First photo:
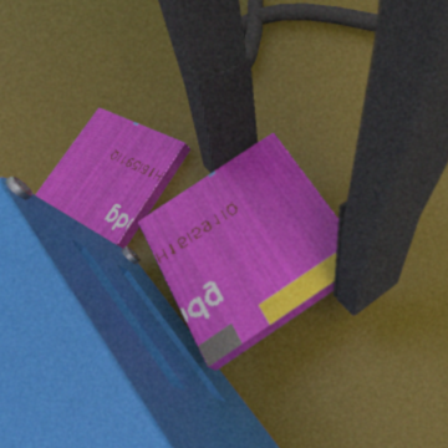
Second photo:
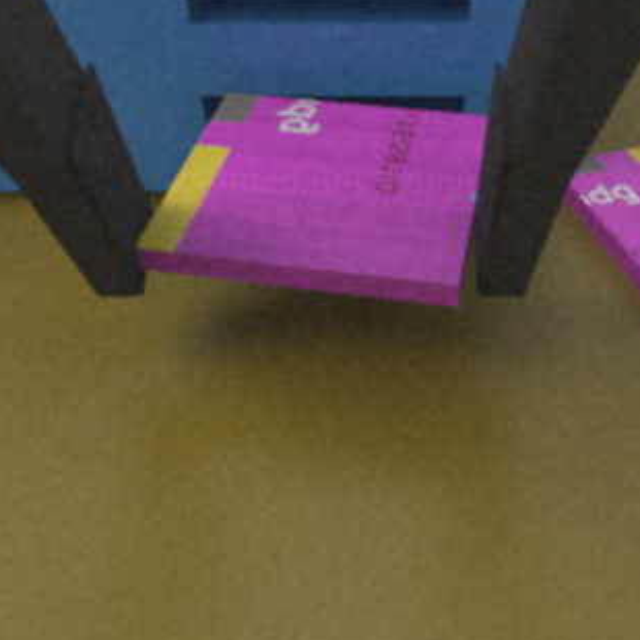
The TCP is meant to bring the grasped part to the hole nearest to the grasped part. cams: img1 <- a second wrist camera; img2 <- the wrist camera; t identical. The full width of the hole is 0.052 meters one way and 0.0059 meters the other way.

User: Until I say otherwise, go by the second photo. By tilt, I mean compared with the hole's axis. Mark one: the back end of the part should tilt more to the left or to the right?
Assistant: right
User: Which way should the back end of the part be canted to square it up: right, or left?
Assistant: It should be canted right.
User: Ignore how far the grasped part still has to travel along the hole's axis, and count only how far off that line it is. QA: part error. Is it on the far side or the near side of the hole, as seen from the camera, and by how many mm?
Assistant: Near side, 3.7 mm
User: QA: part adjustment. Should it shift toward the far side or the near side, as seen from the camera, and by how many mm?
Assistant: Far side, 3.7 mm
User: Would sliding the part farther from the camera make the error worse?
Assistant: No
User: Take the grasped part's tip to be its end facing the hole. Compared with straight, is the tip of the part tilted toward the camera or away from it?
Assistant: The tip is tilted 4° toward the camera.
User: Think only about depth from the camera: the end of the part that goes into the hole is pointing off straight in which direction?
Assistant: Toward the camera
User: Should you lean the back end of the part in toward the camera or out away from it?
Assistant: toward
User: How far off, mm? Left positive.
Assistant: -4.7 mm
